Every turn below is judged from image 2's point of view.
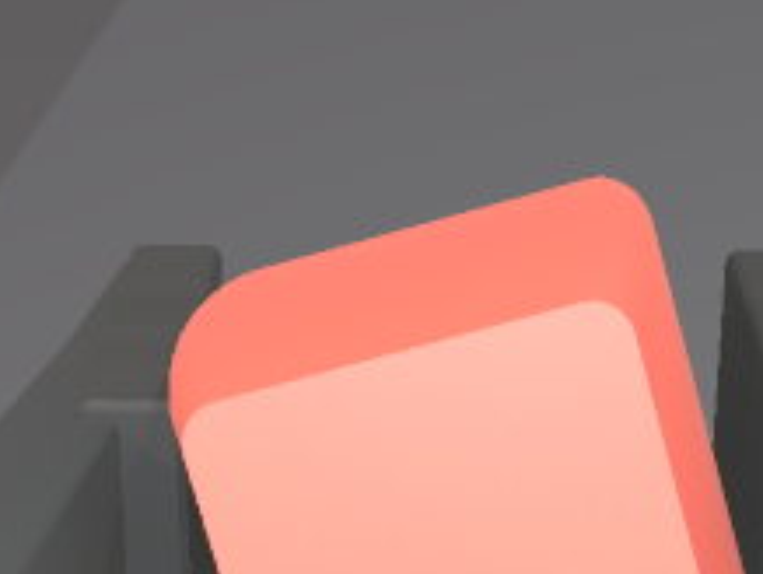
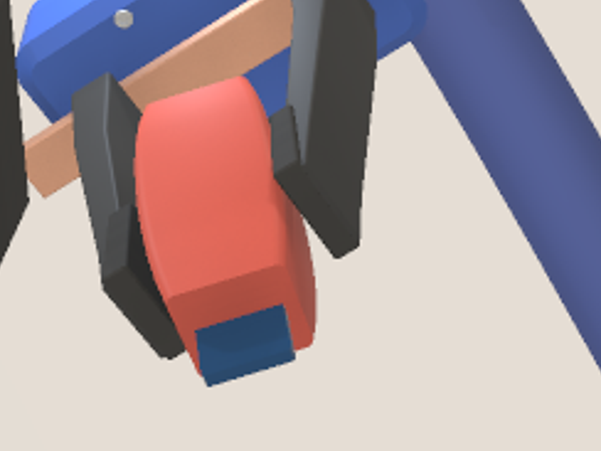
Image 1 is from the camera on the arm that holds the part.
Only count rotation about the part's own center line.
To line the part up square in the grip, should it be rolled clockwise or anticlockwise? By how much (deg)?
16° anticlockwise

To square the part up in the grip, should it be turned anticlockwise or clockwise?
anticlockwise
